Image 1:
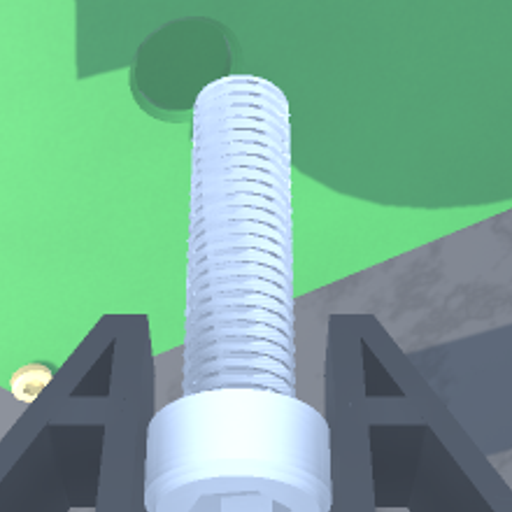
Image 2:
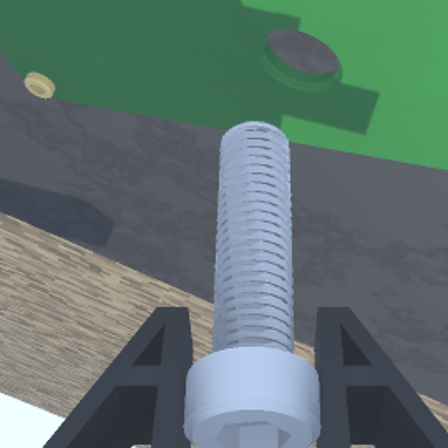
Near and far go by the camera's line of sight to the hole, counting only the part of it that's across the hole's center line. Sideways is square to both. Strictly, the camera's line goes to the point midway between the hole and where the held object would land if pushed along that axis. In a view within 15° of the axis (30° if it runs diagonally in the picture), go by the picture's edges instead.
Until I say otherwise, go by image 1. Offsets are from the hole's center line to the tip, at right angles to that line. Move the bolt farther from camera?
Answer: Yes
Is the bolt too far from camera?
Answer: No
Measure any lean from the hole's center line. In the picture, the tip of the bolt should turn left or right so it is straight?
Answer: left
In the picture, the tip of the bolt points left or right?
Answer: right
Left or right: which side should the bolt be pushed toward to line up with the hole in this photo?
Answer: left
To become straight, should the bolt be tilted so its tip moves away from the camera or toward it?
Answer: It should be tilted so its tip moves away from the camera.
